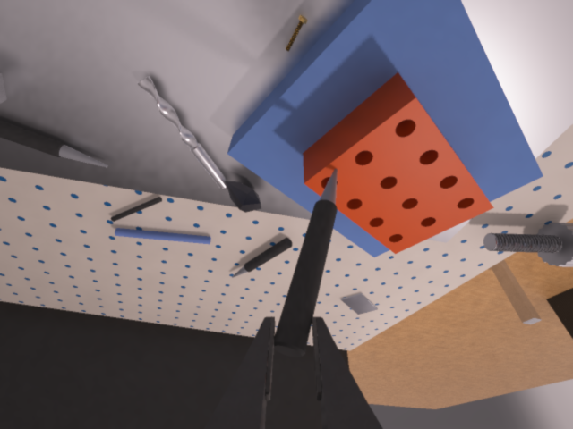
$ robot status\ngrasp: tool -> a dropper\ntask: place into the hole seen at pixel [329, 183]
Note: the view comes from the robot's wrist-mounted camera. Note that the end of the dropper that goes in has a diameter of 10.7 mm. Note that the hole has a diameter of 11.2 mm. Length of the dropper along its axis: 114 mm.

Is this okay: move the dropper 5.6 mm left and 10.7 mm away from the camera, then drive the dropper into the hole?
Not yet. Swing the dropper's back end 15° right, pivoting on its leading end. Then make that move, and guide it straight in.

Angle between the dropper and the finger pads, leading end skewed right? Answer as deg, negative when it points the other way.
15
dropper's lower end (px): (335, 169)
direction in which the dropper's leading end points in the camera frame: [0.26, -0.72, 0.64]
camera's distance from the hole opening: 19.0 cm
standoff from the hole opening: 0.4 mm
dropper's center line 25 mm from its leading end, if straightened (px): (340, 196)
